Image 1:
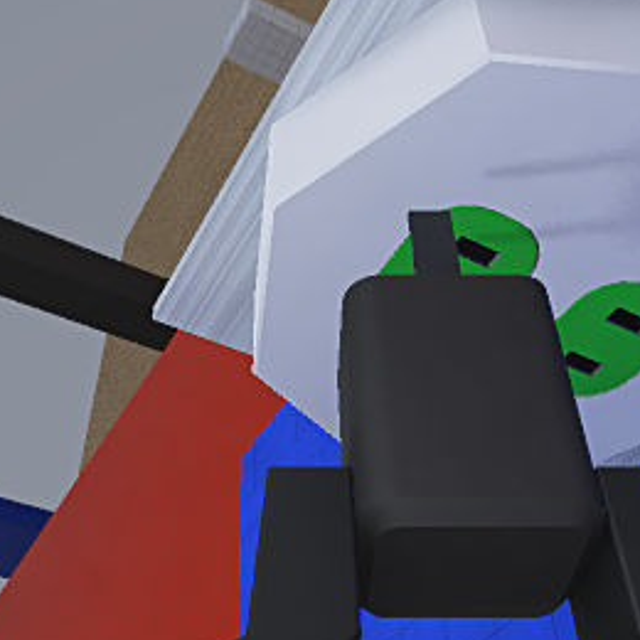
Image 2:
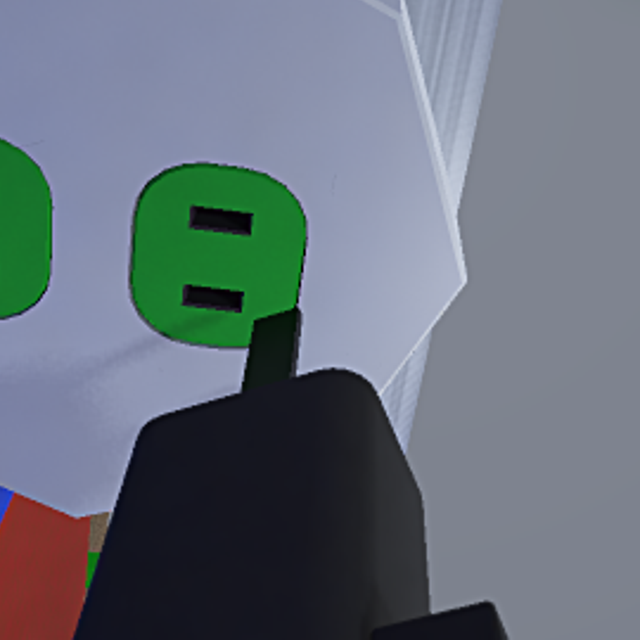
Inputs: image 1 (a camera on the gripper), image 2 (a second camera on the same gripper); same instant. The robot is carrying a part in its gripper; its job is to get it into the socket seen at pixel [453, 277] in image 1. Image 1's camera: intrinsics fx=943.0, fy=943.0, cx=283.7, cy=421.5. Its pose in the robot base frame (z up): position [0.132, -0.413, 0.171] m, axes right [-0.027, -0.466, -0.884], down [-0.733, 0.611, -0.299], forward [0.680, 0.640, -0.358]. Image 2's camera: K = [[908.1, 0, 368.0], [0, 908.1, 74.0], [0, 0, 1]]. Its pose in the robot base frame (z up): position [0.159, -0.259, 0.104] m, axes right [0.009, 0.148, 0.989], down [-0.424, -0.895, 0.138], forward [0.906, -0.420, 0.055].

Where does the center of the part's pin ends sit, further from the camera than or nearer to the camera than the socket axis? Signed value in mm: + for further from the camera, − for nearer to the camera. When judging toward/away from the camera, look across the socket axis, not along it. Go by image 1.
-14.4
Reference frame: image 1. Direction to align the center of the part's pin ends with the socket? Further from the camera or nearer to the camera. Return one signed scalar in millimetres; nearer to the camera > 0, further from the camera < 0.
-14.4
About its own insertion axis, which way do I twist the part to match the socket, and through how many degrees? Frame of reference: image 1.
Clockwise, through 28 degrees.
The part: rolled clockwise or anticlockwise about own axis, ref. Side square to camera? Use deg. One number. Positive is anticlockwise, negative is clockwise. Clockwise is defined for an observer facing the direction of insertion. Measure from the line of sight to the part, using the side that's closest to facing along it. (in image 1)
-13
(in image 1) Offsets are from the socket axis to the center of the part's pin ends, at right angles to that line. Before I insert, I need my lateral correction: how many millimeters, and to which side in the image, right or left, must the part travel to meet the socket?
3.9 mm, right
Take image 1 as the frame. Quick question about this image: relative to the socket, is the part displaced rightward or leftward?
It's displaced leftward.
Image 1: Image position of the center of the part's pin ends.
(423, 245)
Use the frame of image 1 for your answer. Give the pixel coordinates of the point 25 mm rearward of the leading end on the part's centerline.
(440, 360)
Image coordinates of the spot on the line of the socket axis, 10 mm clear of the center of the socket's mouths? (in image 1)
(459, 317)
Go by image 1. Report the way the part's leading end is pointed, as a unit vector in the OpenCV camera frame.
[0.00, -0.77, 0.64]
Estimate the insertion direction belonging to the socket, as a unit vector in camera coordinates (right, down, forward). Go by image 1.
[0.00, -0.77, 0.64]
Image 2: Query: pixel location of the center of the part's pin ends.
(295, 353)
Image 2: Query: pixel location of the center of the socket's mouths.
(216, 260)
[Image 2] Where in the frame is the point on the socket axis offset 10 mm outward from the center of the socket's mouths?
(204, 304)
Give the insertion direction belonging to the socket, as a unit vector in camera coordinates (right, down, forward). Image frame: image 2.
[0.00, -0.37, 0.93]
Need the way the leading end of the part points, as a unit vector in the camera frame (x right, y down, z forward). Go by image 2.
[0.00, -0.37, 0.93]
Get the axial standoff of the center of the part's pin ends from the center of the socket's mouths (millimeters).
7.2 mm
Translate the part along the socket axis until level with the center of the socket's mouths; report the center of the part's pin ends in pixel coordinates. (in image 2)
(299, 320)
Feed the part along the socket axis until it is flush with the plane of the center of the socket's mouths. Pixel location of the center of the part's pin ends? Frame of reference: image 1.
(419, 216)
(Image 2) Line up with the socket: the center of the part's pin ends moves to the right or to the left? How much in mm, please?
left, 12.9 mm
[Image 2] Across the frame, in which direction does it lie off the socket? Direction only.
right
